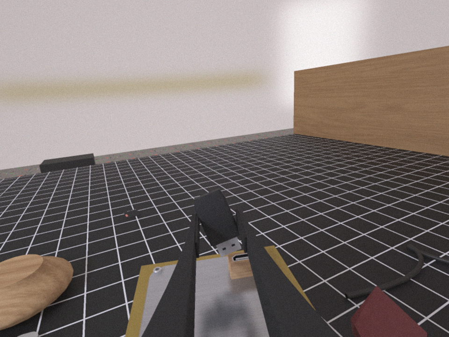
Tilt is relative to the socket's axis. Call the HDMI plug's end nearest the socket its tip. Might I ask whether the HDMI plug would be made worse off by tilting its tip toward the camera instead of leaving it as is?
Yes
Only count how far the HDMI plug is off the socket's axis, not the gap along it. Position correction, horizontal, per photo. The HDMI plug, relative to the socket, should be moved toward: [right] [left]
Right
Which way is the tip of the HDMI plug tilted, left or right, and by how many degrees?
Right, 19 degrees
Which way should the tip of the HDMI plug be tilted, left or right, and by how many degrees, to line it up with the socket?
Left, 19 degrees
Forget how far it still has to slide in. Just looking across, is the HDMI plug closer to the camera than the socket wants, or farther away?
closer
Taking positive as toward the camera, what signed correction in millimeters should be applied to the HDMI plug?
-1.7 mm
